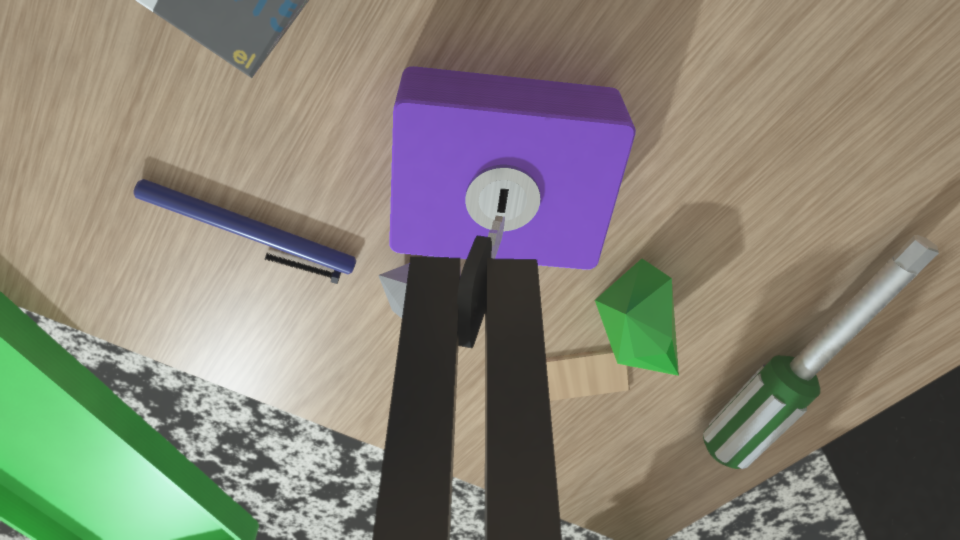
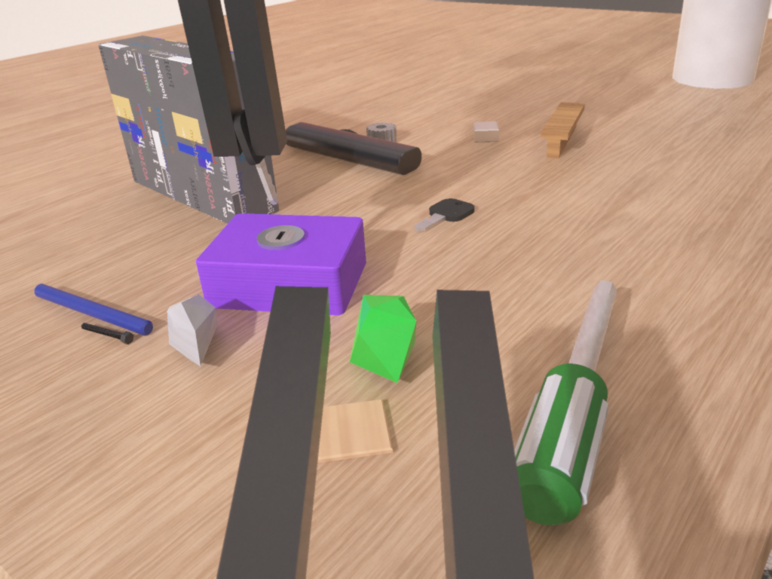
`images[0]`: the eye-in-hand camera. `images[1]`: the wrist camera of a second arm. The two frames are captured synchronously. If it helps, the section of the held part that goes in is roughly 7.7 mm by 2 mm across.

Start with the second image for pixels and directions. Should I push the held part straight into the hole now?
Not yet. Tilt the held part's rear end 11° right and 6° towards the camera, pivoting on its leading end. Roll it 5° clockwise, as seen from its rear end. Shift the held part 0.003 m towards the camera. Then push it straight in.
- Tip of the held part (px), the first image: (501,219)
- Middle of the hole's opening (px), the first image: (502,200)
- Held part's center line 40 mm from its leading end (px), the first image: (465,317)
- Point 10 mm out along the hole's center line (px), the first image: (503,220)
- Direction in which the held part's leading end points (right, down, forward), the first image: [0.22, -0.57, 0.79]
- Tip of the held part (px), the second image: (275,203)
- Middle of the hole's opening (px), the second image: (280,235)
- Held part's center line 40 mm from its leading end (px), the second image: (242,115)
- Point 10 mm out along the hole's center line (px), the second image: (277,215)
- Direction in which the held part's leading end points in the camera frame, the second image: [0.26, 0.85, 0.45]
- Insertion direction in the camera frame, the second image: [0.05, 0.86, 0.51]
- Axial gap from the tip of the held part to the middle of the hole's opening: 0.014 m
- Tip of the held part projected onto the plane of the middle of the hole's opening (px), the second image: (279,232)
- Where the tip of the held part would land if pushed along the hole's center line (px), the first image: (499,191)

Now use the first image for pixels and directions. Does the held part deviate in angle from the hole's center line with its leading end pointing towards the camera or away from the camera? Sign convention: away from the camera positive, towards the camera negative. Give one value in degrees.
3

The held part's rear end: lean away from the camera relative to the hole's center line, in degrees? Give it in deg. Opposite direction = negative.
-3

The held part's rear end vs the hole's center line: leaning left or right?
Left

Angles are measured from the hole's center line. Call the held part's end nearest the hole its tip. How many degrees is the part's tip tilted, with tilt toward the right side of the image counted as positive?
12°
